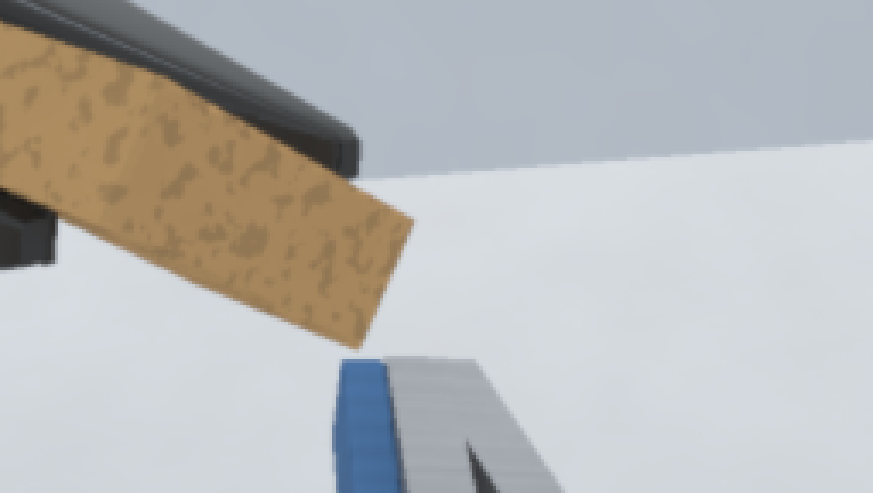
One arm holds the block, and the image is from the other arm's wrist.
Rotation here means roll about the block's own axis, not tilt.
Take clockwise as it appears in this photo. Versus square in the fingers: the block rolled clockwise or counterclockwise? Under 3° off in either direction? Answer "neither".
Clockwise
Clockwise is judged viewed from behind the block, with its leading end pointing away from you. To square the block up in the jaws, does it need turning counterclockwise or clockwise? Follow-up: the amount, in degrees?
Clockwise, 30°
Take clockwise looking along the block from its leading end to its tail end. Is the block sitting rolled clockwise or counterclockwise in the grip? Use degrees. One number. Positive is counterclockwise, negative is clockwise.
-30
